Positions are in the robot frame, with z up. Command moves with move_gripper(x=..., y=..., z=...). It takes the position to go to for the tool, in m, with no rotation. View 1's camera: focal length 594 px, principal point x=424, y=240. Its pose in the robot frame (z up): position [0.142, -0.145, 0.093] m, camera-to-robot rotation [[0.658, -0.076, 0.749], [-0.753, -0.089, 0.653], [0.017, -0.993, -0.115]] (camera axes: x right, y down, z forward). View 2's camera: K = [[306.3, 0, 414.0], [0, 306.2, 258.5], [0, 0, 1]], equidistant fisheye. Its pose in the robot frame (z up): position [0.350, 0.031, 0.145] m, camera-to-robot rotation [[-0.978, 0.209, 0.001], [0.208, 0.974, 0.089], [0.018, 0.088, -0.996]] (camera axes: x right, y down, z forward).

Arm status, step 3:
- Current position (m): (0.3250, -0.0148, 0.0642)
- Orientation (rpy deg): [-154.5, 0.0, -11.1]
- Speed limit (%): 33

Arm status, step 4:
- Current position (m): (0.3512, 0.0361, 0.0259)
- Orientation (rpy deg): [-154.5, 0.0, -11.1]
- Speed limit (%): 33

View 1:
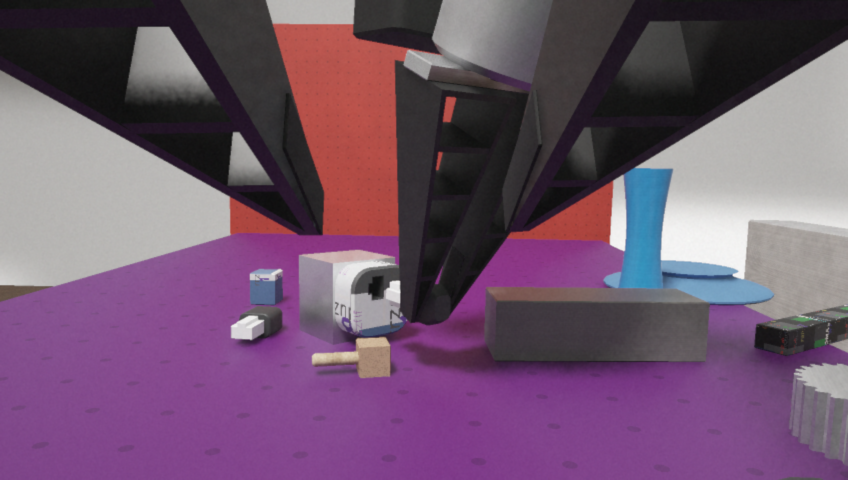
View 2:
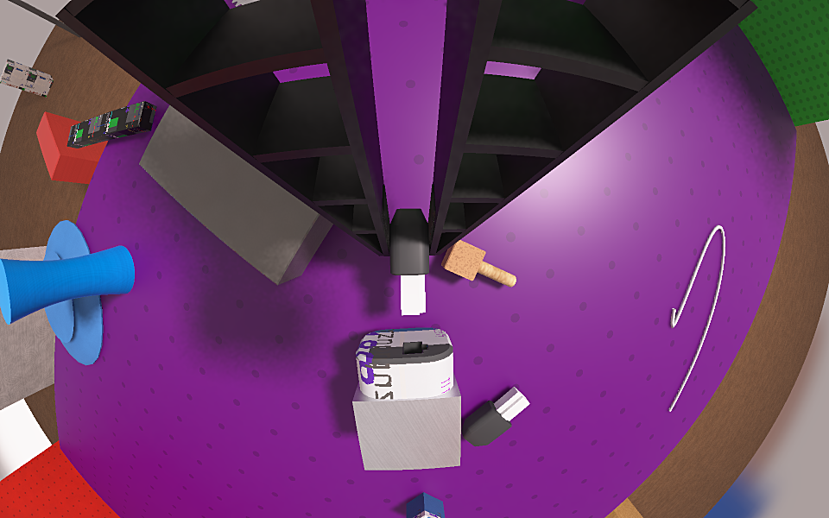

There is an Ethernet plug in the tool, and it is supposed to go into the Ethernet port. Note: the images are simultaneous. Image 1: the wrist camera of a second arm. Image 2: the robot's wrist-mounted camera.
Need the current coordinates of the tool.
(0.3512, 0.0361, 0.0259)

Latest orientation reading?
[-154.5, 0.0, -11.1]

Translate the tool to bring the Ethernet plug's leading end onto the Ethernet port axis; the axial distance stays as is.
move_gripper(x=0.3512, y=0.0361, z=0.0259)

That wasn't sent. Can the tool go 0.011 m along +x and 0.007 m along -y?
move_gripper(x=0.3622, y=0.0291, z=0.0259)
